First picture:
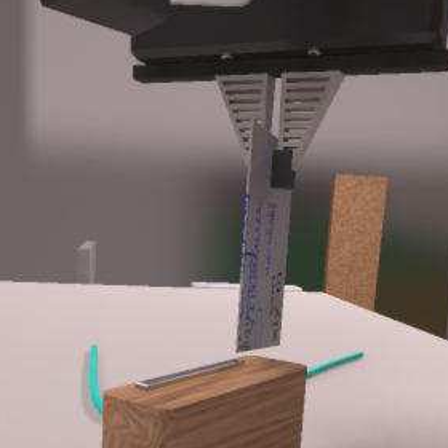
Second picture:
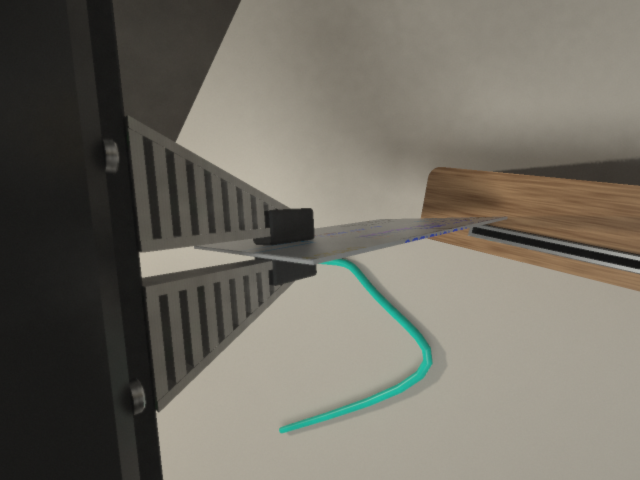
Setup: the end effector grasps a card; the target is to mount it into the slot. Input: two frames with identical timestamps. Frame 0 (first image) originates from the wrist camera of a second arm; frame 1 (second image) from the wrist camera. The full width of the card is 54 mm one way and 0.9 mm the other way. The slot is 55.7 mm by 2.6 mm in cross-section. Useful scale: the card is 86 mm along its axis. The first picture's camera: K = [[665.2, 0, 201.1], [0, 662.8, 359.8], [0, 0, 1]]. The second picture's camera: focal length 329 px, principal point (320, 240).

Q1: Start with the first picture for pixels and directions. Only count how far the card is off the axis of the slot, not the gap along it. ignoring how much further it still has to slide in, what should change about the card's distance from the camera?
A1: make it closer

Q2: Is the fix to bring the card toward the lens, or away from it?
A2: Toward the lens, 34.1 mm.

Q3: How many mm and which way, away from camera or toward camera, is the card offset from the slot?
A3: 34.1 mm away from the camera.

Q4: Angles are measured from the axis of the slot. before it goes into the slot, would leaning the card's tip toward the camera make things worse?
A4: yes

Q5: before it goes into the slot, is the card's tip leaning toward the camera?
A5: yes

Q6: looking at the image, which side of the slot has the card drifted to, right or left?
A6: right

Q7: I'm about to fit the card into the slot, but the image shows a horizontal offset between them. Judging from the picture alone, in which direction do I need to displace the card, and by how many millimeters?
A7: Left, 24.6 mm.
